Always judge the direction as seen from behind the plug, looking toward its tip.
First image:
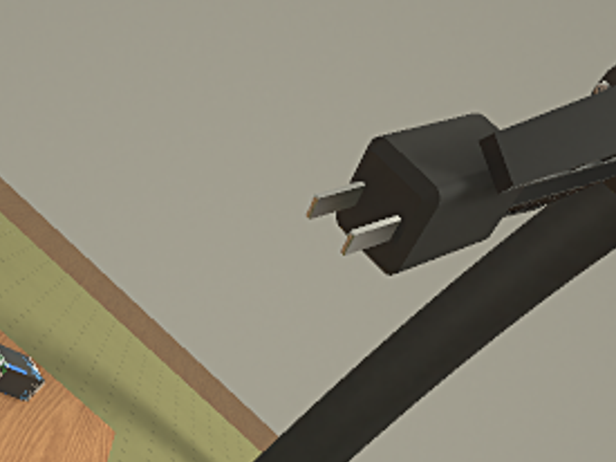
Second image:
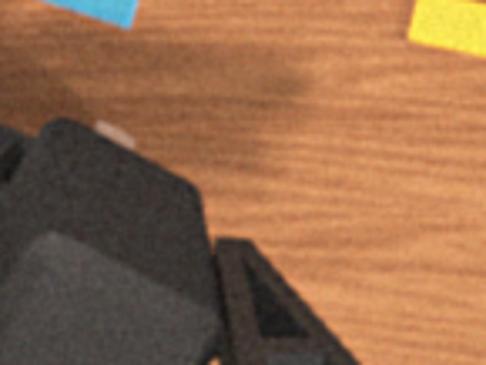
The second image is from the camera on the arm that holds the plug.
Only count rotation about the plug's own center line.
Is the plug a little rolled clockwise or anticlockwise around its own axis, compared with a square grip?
clockwise
